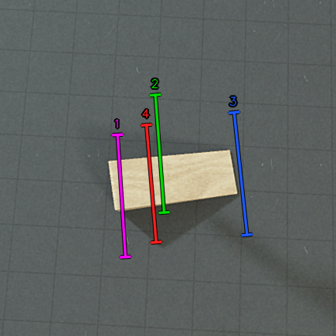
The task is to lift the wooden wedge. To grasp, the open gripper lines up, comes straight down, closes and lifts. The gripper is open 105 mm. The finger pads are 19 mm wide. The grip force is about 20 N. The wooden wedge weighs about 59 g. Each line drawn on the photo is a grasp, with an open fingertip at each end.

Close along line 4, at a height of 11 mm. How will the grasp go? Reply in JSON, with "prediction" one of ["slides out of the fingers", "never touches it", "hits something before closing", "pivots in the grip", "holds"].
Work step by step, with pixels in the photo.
Open fingertips: [146, 125] and [156, 242]
Way in: clear.
The fingers overlap it by 24 mm from their tips.
Width at the pads: 40 mm
Once gripped, the pads press on it head-on.
Weight: about 59 g
Center of mass: [157, 181], 6 mm horizontally from the middle of where it's gripped
The pads can hold that.
Answer: {"prediction": "holds"}
